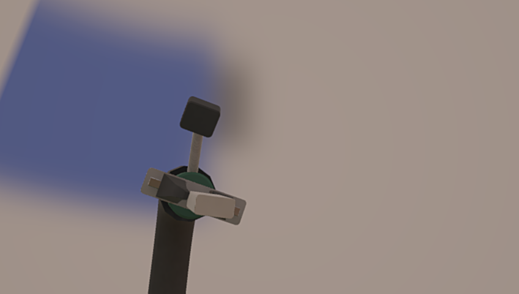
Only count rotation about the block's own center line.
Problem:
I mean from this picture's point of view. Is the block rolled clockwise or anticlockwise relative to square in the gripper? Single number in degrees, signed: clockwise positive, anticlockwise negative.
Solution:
-11

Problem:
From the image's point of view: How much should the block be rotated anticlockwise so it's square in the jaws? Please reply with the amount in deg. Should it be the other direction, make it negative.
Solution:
-11
